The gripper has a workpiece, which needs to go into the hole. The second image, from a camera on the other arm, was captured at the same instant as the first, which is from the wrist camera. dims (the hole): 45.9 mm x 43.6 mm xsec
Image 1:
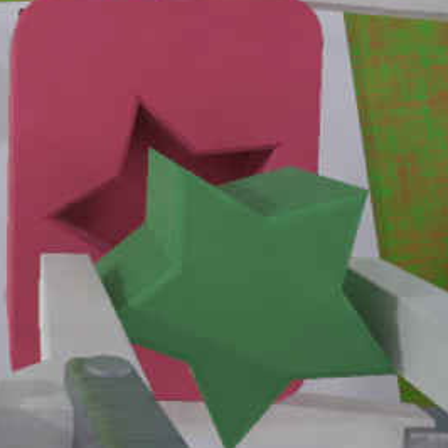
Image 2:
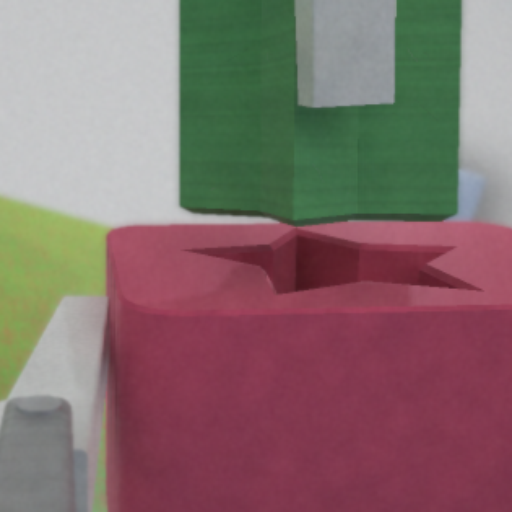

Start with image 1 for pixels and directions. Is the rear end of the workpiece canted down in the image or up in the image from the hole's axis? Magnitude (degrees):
0°

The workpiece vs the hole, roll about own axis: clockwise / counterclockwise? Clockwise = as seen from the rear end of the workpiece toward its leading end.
counterclockwise

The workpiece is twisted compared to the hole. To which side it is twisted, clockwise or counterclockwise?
Counterclockwise

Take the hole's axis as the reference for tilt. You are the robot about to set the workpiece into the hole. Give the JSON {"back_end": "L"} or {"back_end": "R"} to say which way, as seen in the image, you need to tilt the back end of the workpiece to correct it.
{"back_end": "R"}

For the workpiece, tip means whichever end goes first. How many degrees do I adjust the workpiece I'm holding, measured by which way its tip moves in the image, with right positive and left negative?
-5°

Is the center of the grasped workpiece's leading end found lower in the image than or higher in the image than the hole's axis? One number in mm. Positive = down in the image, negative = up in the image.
5

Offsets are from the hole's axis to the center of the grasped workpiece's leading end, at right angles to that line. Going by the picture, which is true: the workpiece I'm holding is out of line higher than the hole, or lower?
lower

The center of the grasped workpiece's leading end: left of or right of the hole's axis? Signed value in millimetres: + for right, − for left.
4

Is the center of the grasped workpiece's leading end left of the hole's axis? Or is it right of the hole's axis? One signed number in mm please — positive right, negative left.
4
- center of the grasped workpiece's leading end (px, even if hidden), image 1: (203, 249)
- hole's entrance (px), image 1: (174, 219)
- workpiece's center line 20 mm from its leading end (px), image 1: (221, 269)
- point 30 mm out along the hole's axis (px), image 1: (212, 244)
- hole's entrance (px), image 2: (335, 258)
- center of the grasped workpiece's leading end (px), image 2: (317, 214)
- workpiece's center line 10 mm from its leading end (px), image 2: (318, 151)
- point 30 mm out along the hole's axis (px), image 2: (343, 75)
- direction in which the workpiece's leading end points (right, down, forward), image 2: [0.00, 1.00, 0.07]
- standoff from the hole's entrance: 8 mm
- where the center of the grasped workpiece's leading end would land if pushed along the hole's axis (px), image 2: (315, 264)
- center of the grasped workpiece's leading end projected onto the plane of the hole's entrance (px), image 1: (193, 242)
